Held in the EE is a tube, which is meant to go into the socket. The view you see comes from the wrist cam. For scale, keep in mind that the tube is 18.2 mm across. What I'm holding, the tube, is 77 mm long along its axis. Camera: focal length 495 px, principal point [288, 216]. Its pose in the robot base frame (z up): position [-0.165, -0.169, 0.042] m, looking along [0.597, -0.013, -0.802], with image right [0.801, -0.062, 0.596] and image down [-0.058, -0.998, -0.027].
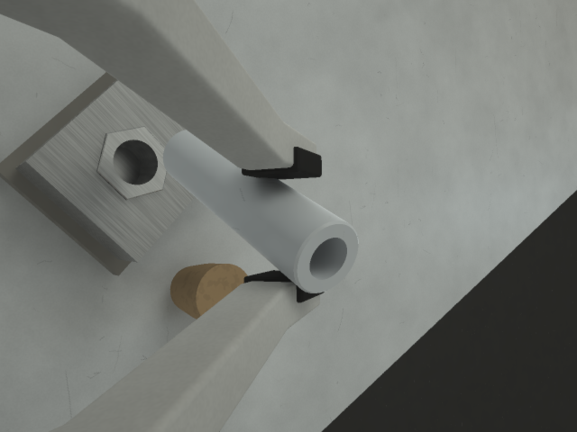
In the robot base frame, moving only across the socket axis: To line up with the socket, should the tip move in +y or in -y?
+y

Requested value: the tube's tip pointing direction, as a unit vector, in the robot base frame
[0.02, 0.41, -0.91]

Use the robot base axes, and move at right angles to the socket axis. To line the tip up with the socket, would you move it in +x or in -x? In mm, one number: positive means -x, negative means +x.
1

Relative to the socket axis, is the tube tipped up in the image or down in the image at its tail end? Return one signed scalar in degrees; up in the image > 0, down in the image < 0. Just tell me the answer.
-23

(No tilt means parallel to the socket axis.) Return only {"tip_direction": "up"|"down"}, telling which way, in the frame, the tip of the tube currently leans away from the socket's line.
{"tip_direction": "up"}

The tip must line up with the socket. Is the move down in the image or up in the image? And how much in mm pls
3 mm up

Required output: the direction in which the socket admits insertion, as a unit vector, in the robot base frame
[0.00, 0.00, -1.00]

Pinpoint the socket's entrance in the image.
[136, 162]

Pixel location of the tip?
[188, 155]

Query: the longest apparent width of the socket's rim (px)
47

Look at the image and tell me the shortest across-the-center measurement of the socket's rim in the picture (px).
43

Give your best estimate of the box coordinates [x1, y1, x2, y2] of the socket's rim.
[113, 139, 157, 184]

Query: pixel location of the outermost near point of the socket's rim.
[114, 168]

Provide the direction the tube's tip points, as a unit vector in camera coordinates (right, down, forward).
[-0.55, -0.39, 0.74]

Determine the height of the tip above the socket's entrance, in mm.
47

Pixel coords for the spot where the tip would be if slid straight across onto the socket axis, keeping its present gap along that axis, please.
[185, 146]

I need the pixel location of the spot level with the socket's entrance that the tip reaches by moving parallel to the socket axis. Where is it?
[139, 169]

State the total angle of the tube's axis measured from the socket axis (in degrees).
24
